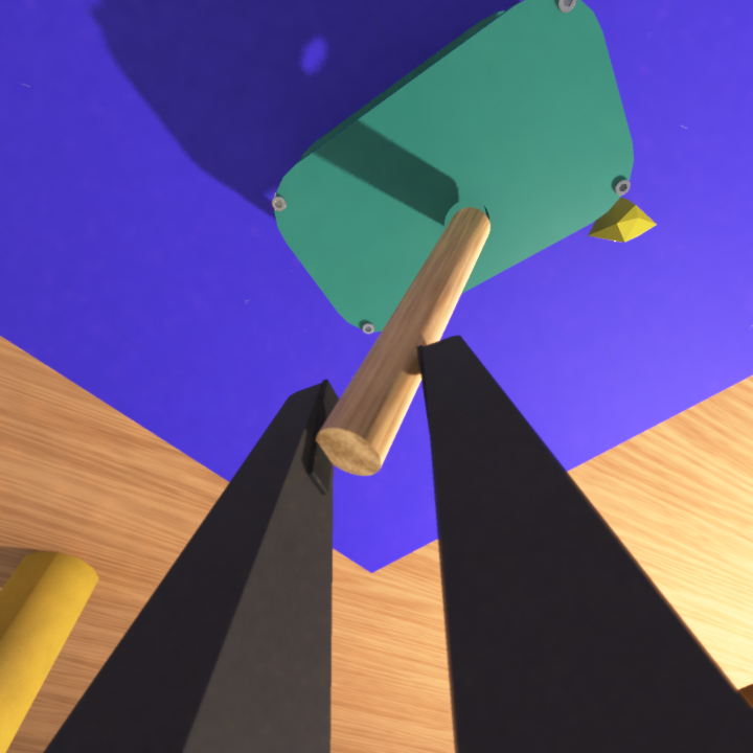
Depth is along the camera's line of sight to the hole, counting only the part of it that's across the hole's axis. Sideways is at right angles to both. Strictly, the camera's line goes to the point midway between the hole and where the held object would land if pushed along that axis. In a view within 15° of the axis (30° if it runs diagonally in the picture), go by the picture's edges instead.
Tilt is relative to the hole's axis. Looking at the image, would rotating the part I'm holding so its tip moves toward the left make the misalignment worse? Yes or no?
No
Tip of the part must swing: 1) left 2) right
1
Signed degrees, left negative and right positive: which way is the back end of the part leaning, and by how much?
-23°
